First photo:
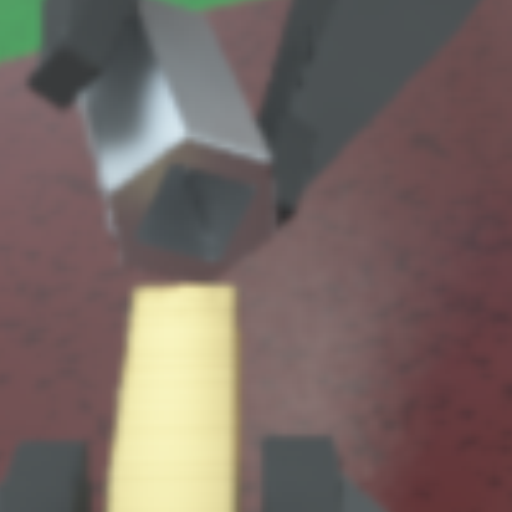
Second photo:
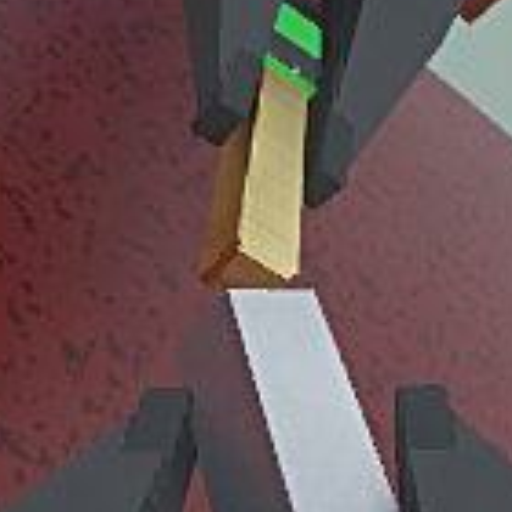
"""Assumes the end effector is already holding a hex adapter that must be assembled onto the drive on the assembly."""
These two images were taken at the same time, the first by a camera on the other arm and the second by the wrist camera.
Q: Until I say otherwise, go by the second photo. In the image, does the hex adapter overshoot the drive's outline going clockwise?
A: No.

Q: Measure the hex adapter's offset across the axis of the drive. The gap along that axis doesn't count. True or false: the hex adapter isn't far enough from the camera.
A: True

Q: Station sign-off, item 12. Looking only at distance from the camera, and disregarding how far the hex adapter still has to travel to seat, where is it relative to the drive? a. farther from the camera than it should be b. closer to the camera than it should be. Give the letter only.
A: b

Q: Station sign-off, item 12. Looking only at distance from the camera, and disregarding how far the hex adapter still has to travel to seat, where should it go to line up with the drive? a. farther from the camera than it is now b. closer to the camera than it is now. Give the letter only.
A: a

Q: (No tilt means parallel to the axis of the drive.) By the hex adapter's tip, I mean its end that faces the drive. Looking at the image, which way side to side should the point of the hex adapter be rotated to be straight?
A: Right

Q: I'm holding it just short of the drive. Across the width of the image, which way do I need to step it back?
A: To the left.
